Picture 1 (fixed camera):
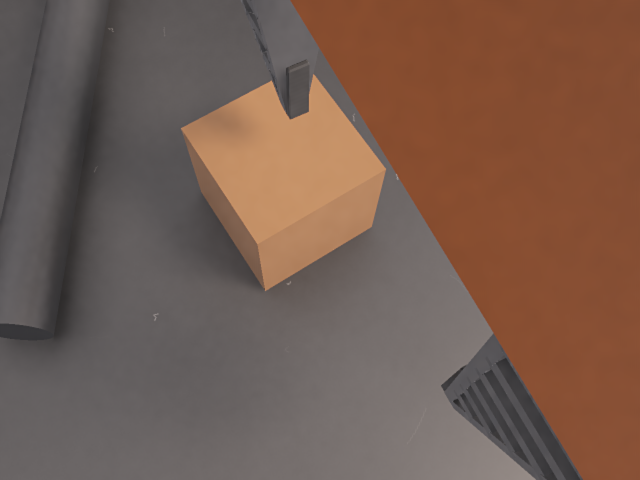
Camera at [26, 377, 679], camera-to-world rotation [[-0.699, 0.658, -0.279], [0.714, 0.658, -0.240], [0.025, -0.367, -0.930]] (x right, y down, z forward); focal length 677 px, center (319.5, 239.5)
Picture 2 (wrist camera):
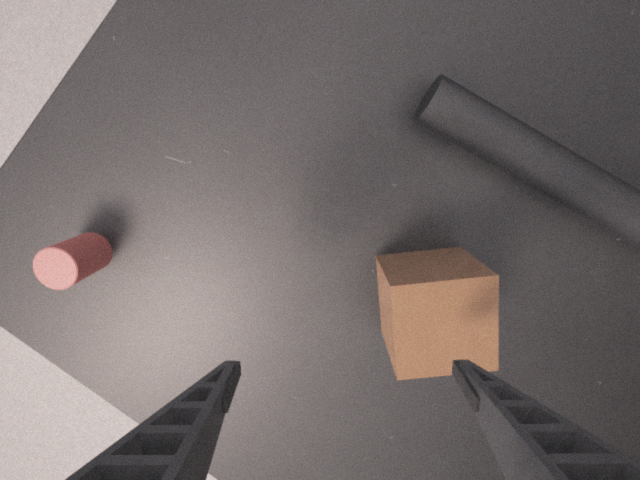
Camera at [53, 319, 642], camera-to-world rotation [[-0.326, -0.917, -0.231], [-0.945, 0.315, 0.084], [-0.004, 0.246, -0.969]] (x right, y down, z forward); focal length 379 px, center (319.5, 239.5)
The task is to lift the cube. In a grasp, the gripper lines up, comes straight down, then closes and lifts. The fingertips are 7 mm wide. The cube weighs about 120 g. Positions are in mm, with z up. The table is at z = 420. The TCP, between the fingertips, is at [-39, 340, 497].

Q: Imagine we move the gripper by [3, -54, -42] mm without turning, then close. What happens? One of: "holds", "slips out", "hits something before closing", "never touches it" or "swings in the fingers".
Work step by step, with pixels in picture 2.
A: Open fingertips: [350, 287] and [523, 286]
Their height above the table: 35 mm
Way in: clear.
The fingers overlap it by 16 mm from their tips.
Width at the pads: 51 mm
Once gripped, the pads press on it about 5° from head-on.
Weight: about 120 g
Center of mass: [431, 307], 16 mm horizontally from the middle of where it's gripped
The pads can hold that.
Answer: holds

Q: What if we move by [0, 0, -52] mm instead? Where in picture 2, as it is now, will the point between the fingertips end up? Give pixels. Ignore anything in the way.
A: [340, 314]

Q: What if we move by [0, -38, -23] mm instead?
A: [418, 316]
